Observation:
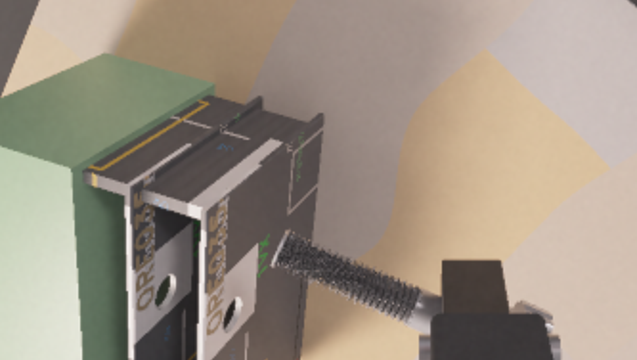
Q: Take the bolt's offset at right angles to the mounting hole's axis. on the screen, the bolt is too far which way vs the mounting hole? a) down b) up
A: b
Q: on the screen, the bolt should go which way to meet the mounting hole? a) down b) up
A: a
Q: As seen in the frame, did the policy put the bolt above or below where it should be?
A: Above
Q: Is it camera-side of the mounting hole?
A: Yes.
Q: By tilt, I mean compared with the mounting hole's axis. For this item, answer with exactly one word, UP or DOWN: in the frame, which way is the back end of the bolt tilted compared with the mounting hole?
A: DOWN
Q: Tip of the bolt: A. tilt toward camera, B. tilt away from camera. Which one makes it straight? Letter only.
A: B
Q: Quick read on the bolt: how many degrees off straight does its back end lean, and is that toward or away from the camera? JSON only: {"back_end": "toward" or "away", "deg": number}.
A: {"back_end": "away", "deg": 18}
